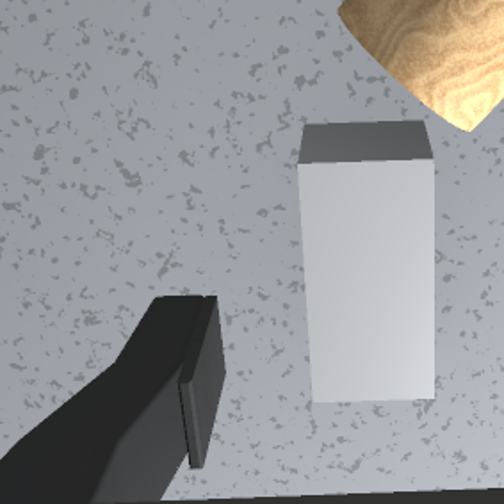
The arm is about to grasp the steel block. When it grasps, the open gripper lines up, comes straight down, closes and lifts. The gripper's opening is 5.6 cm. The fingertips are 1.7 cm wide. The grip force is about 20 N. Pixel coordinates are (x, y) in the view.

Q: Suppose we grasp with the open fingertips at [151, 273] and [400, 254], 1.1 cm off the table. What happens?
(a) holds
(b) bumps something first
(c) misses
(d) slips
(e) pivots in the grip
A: b
